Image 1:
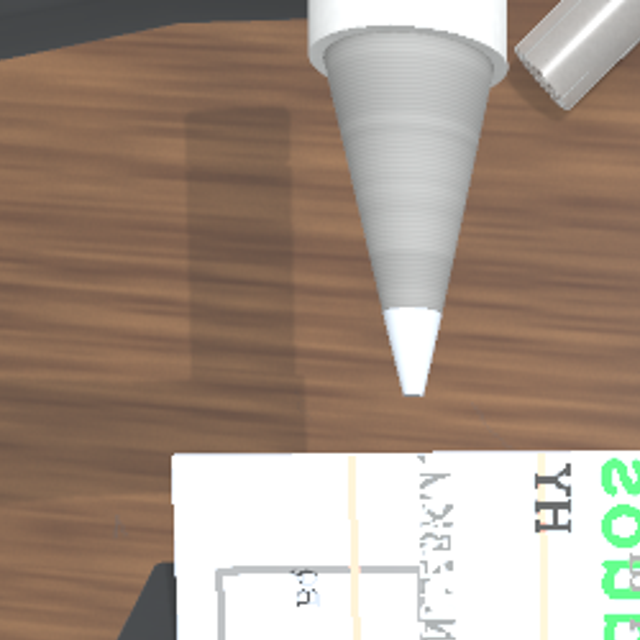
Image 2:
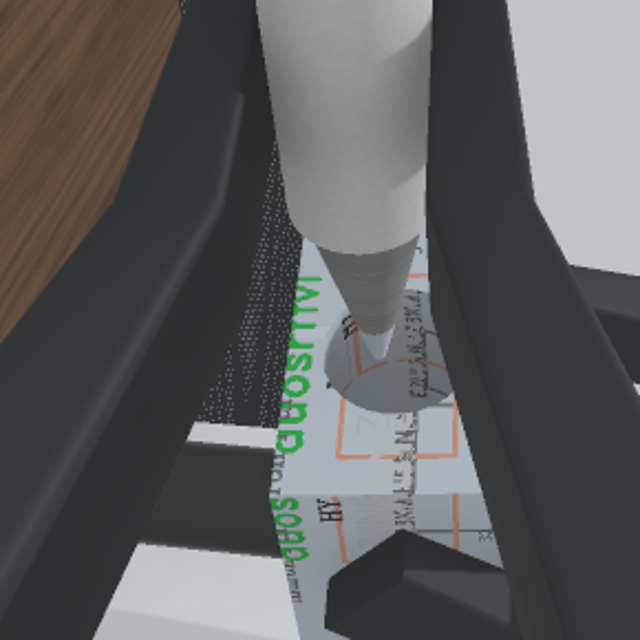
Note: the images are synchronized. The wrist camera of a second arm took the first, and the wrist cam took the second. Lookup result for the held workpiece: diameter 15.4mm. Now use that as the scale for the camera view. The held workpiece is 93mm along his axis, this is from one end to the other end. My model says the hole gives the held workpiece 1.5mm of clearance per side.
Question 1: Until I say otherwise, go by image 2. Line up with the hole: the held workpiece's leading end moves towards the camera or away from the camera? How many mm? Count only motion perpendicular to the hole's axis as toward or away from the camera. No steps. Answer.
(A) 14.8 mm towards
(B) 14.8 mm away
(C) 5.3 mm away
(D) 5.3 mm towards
C
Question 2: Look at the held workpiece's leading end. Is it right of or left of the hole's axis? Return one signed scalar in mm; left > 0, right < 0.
2.3
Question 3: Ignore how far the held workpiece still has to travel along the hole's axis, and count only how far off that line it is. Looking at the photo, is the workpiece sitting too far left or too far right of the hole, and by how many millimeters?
Too far left, 2.3 mm
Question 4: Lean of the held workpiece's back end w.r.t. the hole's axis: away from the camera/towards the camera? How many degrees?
1 degree away
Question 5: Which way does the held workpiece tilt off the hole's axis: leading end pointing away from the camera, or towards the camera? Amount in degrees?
1 degree towards
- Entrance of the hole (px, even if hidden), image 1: [481, 474]
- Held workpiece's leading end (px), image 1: [413, 395]
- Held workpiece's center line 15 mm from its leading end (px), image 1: [411, 204]
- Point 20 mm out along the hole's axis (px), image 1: [476, 216]
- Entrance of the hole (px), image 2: [398, 348]
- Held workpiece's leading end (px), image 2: [379, 354]
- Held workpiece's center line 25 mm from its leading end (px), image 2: [364, 202]
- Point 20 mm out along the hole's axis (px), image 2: [389, 238]
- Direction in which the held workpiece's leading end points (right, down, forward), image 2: [-0.01, 0.75, 0.66]
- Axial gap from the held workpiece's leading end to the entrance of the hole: 6.4 mm
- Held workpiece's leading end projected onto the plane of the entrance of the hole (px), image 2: [382, 387]
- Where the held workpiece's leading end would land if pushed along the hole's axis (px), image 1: [415, 476]
